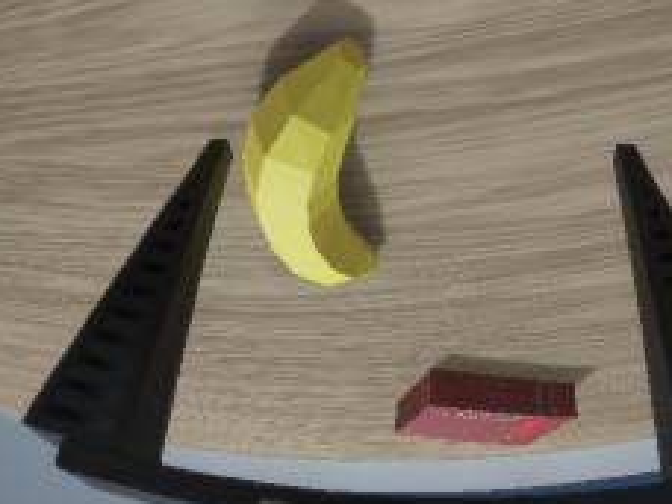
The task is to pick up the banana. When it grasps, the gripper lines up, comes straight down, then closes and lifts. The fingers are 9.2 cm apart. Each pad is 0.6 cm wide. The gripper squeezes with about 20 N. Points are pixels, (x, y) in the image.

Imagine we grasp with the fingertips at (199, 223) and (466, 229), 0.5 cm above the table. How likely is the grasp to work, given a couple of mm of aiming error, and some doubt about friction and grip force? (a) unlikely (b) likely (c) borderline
b
